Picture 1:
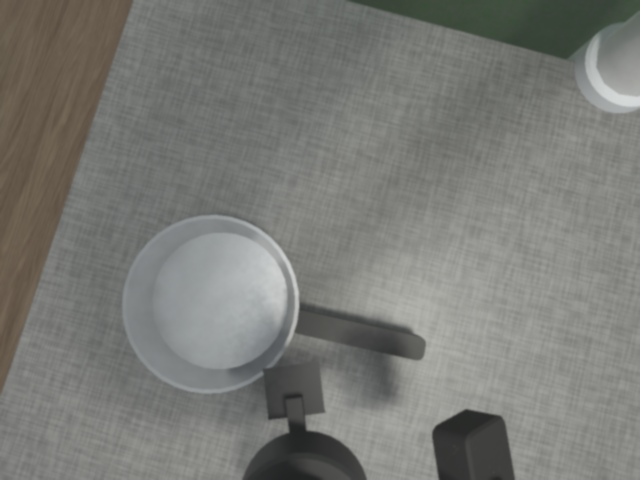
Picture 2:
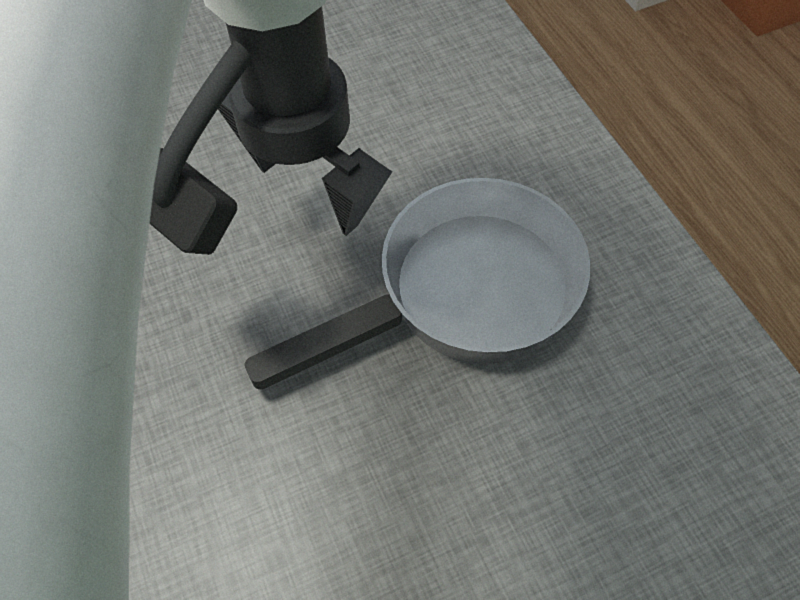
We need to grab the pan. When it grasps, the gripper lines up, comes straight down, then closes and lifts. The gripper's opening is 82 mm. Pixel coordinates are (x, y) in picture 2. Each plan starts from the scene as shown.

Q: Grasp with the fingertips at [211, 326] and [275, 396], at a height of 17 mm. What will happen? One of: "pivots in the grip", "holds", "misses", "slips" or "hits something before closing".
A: pivots in the grip

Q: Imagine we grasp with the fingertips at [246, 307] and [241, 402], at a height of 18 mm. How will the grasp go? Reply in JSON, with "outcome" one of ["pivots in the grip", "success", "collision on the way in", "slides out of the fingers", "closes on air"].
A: {"outcome": "slides out of the fingers"}
